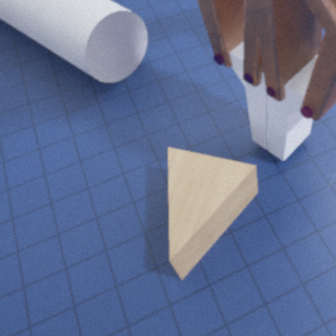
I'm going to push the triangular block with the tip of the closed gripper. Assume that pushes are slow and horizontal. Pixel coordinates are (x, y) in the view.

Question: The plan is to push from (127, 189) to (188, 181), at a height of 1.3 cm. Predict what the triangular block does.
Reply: It slides, and turns clockwise by about 45° (seen from above).
